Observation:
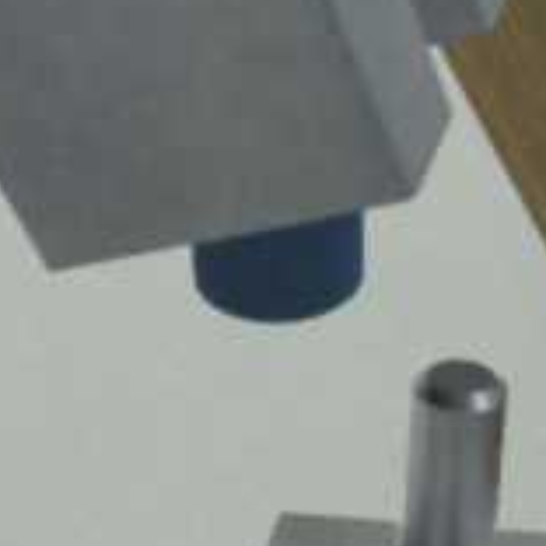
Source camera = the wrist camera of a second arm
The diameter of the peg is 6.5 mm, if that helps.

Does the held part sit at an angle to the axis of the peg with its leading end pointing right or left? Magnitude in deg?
2° right

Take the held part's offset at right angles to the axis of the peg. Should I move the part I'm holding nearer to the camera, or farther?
I should move it farther.

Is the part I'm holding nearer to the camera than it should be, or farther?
It's nearer than it should be.

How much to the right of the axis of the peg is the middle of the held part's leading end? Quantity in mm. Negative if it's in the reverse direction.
-12.1

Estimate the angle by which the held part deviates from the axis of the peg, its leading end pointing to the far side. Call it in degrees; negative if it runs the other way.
9
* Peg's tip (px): (460, 376)
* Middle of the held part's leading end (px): (279, 276)
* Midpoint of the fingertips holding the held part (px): (299, 109)
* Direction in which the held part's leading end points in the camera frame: [-0.01, 0.83, 0.56]
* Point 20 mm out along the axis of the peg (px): (481, 94)

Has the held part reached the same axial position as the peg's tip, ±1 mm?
No
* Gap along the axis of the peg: 7.6 mm
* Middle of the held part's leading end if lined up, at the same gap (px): (468, 273)
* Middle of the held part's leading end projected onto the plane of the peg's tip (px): (277, 380)
